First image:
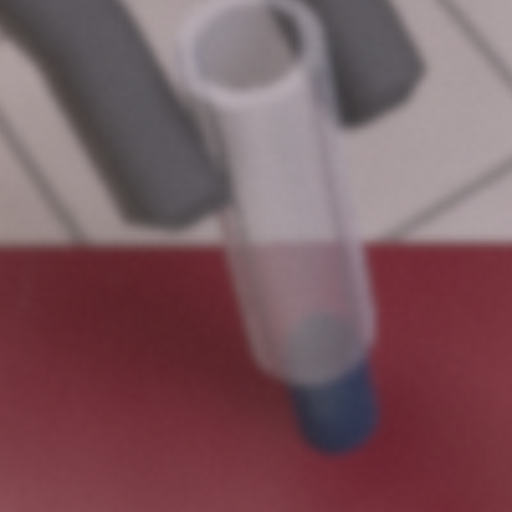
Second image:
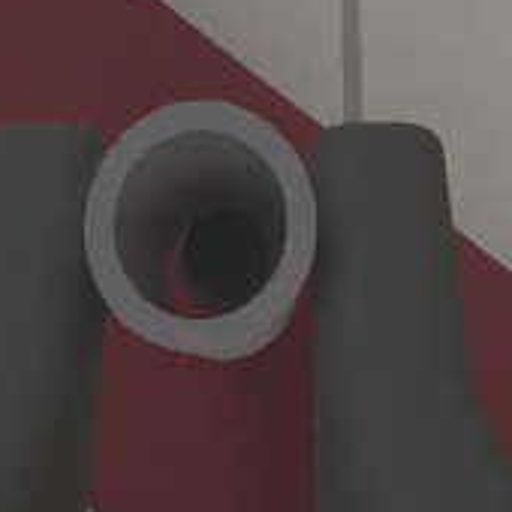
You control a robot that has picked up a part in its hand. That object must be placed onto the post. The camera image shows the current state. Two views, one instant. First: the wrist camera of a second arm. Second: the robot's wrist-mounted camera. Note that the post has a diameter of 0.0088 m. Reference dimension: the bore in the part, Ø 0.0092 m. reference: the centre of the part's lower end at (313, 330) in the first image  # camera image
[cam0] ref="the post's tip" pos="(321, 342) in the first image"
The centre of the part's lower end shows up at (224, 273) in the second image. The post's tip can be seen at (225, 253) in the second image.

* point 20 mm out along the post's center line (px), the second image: (218, 235)
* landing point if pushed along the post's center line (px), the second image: (224, 273)
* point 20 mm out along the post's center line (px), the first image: (298, 243)

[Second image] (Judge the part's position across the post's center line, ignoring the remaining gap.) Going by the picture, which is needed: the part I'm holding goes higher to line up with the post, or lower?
higher

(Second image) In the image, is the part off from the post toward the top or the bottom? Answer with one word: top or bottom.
bottom
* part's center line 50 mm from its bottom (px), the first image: (250, 53)
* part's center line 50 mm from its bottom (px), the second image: (201, 223)
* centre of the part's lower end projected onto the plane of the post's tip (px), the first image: (314, 331)

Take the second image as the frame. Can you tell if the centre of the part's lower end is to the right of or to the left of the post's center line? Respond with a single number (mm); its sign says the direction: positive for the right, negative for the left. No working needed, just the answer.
-0.1

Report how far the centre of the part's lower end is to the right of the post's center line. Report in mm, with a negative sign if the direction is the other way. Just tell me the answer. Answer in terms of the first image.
-0.4
